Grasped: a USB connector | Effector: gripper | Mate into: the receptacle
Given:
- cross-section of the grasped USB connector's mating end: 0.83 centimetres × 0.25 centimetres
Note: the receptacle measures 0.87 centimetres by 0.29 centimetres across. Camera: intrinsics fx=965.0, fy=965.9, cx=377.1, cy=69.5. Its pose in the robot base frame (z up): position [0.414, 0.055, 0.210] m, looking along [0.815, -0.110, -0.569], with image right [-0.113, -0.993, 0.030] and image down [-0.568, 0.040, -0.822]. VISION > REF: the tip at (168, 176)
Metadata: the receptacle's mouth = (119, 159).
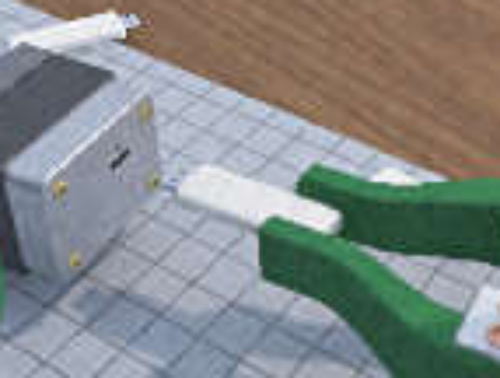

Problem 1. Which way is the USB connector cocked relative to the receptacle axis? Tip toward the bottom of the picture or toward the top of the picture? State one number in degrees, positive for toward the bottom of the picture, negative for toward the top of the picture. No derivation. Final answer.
0

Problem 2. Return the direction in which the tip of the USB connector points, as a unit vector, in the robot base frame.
[0.52, 0.86, 0.00]

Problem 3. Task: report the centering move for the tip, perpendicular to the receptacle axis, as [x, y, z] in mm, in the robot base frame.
[0.0, 0.0, -0.1]

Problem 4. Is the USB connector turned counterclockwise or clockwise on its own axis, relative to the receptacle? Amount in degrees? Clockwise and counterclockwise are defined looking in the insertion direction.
Hard to tell from this view: somewhere between 35 degrees clockwise and 15 degrees counterclockwise. I'd look again from closer, or from another side.

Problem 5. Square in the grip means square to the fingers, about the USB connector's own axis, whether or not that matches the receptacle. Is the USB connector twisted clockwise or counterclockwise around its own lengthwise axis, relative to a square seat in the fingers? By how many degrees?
Hard to tell from this view: somewhere between 13 degrees clockwise and 37 degrees counterclockwise. I'd look again from closer, or from another side.

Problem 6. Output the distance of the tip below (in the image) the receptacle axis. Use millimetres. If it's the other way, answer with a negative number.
0

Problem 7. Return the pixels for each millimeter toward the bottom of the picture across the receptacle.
3.7

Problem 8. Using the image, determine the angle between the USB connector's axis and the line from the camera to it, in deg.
61 degrees

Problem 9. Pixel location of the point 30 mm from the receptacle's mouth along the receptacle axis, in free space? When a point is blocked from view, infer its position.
(213, 192)

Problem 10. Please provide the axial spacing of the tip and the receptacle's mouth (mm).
16 mm

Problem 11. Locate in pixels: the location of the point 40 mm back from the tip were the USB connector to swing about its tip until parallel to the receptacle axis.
(300, 223)

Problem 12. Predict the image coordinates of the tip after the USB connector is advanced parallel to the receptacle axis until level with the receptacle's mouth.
(119, 159)
